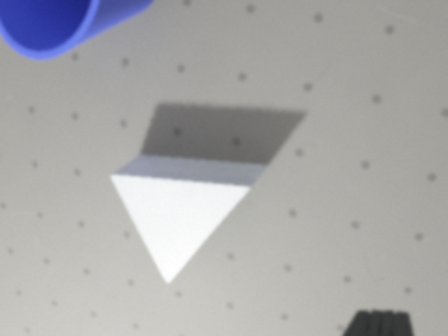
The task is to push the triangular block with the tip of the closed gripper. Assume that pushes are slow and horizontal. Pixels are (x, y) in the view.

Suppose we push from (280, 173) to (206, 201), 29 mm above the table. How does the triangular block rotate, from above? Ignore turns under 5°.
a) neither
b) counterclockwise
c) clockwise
a
